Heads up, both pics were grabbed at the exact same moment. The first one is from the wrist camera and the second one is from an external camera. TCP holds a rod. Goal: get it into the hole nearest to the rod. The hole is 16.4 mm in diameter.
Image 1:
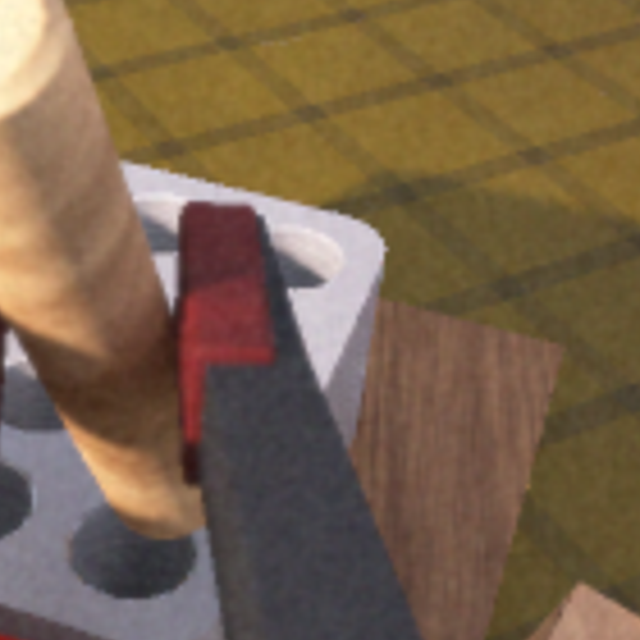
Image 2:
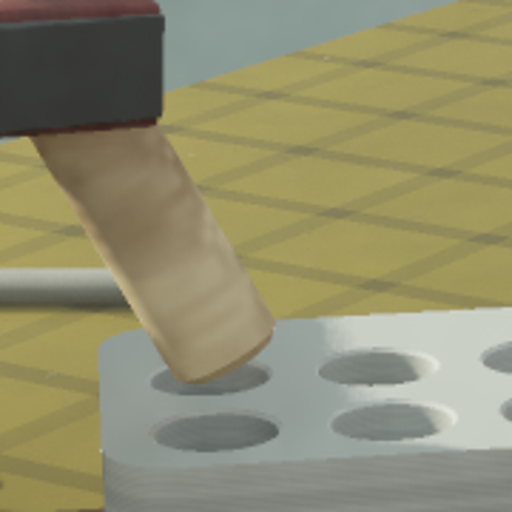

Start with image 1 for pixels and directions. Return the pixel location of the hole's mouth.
(132, 548)

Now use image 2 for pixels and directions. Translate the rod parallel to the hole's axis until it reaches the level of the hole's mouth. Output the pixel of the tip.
(233, 438)

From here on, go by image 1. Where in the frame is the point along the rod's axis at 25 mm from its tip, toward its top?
(134, 408)

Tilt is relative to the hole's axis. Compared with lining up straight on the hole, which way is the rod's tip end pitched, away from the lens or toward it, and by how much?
Away from the lens, 25.4°

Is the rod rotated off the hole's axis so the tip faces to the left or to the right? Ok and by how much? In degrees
10.7° right

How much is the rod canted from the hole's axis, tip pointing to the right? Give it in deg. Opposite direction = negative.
+10.7

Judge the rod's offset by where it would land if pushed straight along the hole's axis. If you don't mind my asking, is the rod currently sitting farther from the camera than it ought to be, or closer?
farther

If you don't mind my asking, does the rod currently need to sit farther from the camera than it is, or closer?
closer

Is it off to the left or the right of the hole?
right

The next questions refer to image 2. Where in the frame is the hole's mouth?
(216, 429)

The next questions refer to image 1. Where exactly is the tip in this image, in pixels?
(169, 485)

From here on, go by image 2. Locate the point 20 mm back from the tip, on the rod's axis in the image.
(154, 231)

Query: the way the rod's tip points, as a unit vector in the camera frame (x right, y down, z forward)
[0.45, 0.85, 0.27]

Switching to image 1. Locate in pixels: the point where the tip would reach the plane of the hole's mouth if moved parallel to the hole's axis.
(165, 545)

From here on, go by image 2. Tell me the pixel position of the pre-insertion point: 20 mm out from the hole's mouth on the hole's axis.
(211, 286)

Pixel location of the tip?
(230, 359)
